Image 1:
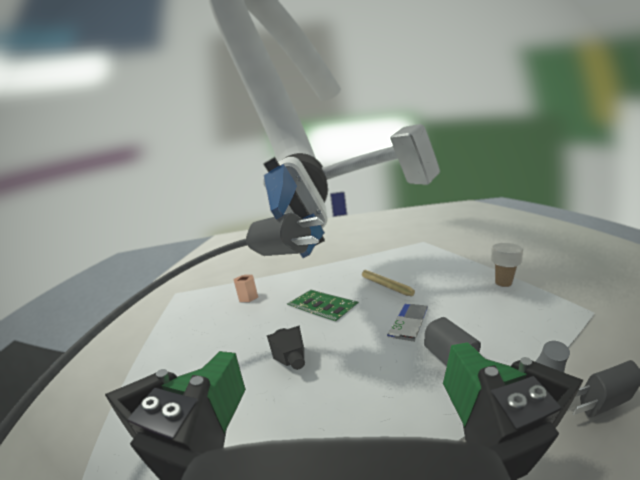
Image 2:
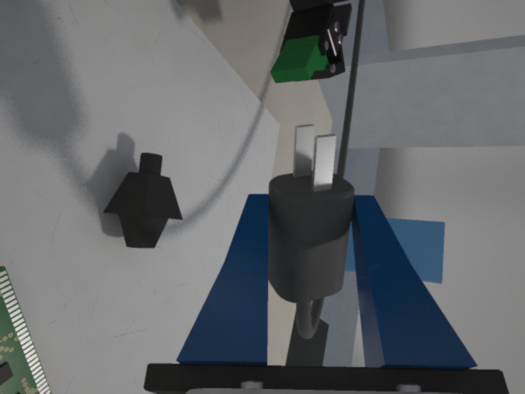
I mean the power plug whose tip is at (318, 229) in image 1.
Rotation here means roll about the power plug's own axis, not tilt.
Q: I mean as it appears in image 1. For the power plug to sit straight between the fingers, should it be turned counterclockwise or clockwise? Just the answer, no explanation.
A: Clockwise
